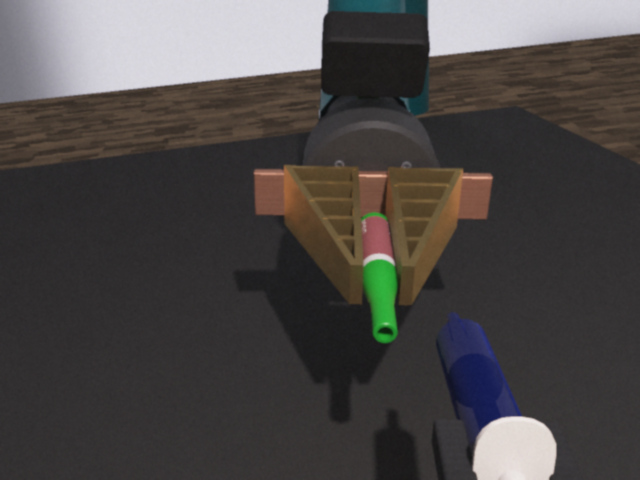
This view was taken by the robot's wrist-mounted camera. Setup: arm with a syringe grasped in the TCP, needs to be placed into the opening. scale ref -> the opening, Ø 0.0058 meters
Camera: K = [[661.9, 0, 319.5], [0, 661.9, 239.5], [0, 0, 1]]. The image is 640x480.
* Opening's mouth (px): [385, 333]
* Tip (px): [452, 317]
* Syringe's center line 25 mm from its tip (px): [464, 352]
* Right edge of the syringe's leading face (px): [458, 316]
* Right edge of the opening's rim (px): [393, 332]
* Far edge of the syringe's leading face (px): [453, 323]
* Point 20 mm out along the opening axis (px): [388, 368]
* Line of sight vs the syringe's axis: 27°
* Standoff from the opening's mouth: 0 mm
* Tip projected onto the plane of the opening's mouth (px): [452, 317]

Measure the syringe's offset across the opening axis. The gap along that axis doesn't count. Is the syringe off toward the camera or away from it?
toward

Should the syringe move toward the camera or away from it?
away

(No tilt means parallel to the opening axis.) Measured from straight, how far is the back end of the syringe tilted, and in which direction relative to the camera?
8°, toward the camera

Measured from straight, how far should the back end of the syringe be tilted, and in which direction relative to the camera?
8°, away from the camera
